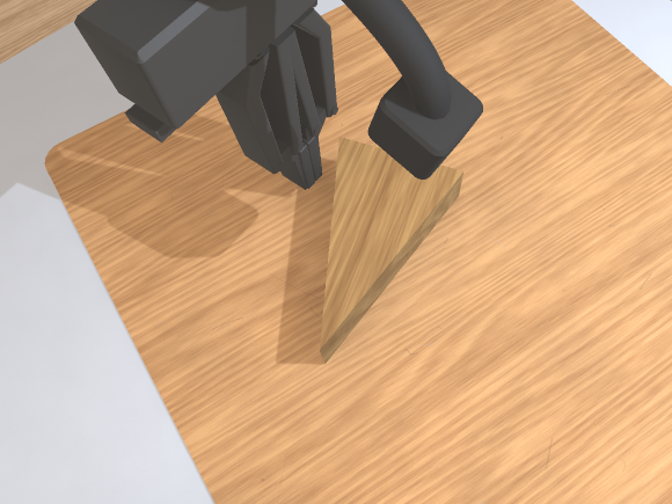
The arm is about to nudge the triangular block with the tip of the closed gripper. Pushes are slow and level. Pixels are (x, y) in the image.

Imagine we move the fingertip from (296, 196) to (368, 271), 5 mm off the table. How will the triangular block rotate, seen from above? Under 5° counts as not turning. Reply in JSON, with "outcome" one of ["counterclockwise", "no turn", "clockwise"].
{"outcome": "counterclockwise"}
